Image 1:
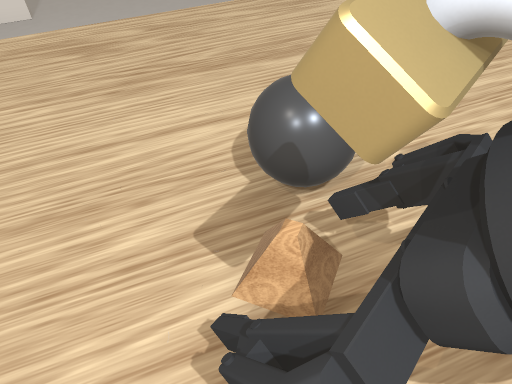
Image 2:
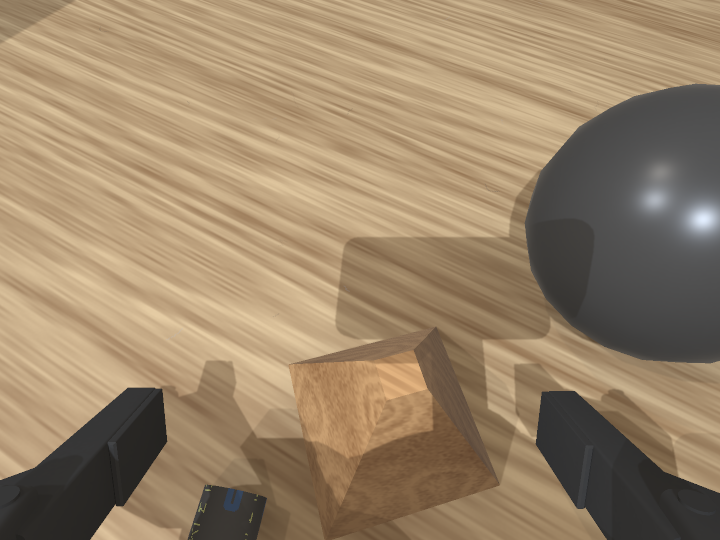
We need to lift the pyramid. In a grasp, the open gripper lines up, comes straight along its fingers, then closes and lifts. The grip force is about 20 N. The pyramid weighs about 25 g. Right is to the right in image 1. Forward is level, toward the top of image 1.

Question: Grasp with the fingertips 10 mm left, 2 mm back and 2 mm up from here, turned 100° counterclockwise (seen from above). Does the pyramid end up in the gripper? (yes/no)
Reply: no
